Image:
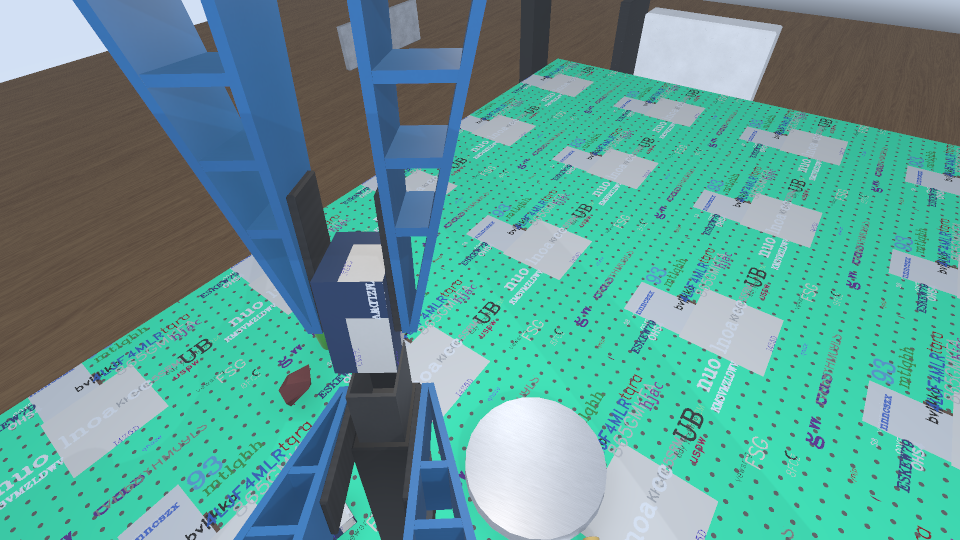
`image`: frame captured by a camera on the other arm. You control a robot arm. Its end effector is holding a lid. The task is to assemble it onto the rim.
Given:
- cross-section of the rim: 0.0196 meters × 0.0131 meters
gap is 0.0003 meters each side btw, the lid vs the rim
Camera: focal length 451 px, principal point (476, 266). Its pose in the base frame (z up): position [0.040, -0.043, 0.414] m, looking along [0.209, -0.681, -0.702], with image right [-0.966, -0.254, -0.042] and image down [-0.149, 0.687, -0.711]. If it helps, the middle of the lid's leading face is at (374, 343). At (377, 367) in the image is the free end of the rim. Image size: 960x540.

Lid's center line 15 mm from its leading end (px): (366, 299)
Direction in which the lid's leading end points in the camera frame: [0.01, 0.83, 0.56]
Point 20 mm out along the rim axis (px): (364, 313)
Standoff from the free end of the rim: 6.6 mm
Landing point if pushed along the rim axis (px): (378, 359)
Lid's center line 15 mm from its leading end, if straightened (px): (364, 301)
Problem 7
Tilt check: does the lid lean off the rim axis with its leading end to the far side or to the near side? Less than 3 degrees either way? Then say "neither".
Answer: neither
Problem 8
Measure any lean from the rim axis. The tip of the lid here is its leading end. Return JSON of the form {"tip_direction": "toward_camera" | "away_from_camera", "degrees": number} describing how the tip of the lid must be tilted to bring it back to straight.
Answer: {"tip_direction": "away_from_camera", "degrees": 1.7}
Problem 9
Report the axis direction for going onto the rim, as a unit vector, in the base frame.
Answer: [-0.03, 0.15, -0.99]
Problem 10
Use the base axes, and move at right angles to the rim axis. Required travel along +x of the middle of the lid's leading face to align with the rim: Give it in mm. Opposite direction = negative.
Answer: -1.0
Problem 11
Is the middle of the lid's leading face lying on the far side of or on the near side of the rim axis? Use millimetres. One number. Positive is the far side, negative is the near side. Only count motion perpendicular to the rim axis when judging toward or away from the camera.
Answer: 3.0
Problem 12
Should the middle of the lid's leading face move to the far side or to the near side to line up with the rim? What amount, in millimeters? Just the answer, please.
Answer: 3.0 mm to the near side
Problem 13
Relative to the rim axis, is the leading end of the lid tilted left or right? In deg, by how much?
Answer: 1.5 degrees left
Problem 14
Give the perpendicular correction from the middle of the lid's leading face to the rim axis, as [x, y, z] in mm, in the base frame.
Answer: [-1.0, 2.8, 0.5]
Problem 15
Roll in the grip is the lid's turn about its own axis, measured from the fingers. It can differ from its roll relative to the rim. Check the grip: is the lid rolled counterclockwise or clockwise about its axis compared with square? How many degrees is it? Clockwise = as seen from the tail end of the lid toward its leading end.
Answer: 0.0 degrees
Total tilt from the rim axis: 2.3 degrees
